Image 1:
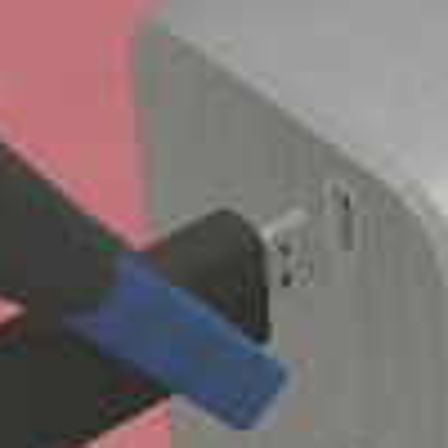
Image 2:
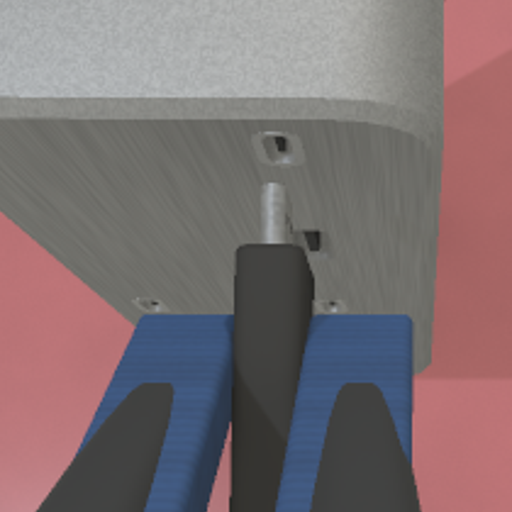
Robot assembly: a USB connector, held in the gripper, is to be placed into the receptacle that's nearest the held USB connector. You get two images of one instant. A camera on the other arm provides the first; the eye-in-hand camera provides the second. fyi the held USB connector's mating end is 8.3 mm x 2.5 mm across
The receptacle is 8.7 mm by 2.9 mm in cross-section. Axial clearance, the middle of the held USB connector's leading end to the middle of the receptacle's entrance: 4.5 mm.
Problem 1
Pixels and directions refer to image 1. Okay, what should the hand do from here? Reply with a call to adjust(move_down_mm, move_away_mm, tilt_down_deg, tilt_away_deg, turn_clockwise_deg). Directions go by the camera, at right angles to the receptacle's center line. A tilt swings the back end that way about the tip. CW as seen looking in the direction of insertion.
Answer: adjust(0.0, -0.1, 0, 0, 0)
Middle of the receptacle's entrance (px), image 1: (342, 223)
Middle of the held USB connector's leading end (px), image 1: (305, 243)
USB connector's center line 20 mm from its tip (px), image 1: (134, 335)
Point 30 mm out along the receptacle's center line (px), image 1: (84, 361)
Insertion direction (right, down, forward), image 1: [0.74, -0.41, 0.53]
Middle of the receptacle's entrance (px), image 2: (279, 149)
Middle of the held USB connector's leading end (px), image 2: (277, 193)
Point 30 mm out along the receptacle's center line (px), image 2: (272, 442)
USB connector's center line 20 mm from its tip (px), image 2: (274, 388)
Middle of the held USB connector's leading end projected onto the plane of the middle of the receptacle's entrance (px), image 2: (278, 150)
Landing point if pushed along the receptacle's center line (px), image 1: (342, 223)
